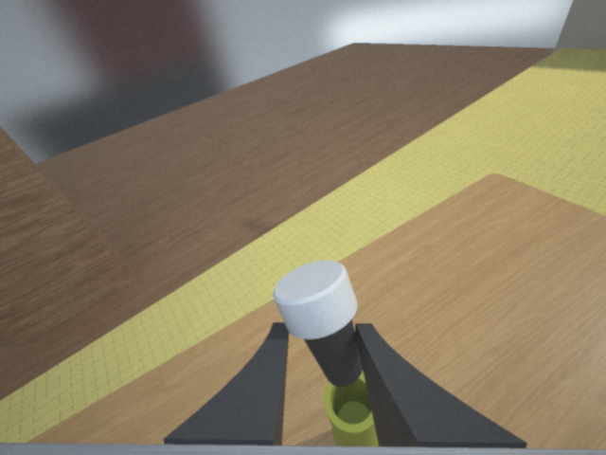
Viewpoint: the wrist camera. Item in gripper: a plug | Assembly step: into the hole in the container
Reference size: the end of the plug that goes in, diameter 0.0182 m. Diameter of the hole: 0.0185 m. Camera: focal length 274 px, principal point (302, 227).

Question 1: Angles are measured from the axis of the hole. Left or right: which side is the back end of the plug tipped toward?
Left
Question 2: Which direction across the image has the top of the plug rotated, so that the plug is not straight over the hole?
Left
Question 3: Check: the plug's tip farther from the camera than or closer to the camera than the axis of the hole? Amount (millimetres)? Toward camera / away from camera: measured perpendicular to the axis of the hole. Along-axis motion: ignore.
farther, 1.3 mm
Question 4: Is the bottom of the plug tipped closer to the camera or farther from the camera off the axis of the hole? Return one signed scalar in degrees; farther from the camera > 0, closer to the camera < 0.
-26
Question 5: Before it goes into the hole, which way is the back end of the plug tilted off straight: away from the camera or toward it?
The back end is tilted 26° away from the camera.
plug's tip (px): (344, 370)
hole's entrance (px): (351, 398)
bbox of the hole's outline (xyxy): [330, 376, 372, 424]
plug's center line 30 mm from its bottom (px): (317, 302)
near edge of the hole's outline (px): (355, 424)
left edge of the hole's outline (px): (330, 401)
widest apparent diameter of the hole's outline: 49 px
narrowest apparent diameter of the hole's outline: 42 px
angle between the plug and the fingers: 87 degrees
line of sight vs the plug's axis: 46 degrees
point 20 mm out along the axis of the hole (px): (348, 383)
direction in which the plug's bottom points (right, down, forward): [0.34, 0.90, 0.26]
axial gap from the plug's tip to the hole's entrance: 30.1 mm
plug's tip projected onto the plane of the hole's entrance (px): (348, 395)
